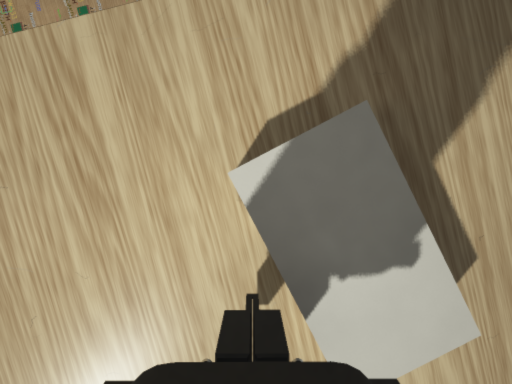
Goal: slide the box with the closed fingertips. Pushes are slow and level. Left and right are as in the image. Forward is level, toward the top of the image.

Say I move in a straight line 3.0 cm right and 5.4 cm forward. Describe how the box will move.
It slides, and turns clockwise by about 25° (seen from above).

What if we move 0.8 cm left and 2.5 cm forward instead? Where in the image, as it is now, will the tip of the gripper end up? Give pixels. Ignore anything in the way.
[239, 271]
